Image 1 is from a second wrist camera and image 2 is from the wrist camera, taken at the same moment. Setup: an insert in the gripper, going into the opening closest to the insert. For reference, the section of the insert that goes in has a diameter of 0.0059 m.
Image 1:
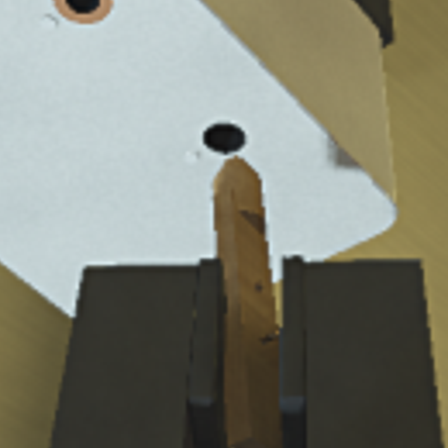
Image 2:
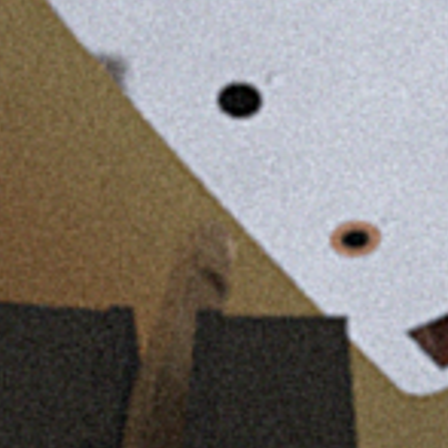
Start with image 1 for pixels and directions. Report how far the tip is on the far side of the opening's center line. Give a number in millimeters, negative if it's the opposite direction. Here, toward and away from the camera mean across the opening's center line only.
-9.5

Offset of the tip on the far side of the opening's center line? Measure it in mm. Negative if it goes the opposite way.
-9.5

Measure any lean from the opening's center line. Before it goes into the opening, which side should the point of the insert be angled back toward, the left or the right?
It should be angled back toward the right.

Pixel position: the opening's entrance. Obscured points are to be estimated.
(224, 138)

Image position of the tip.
(235, 163)

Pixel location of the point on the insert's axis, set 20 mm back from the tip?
(247, 300)

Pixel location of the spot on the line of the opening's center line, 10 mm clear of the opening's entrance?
(220, 192)

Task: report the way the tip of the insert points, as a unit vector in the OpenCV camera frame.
[-0.09, -0.59, 0.80]

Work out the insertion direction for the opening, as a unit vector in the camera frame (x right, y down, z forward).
[0.01, -0.57, 0.82]

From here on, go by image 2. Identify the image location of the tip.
(215, 228)

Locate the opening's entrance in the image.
(239, 100)

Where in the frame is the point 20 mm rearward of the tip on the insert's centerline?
(183, 350)

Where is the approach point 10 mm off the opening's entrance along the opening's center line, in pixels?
(236, 148)

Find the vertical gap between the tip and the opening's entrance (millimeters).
14.0

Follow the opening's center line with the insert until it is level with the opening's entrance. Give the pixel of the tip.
(221, 157)

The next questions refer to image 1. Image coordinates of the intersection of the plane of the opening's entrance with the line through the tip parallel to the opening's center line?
(239, 87)
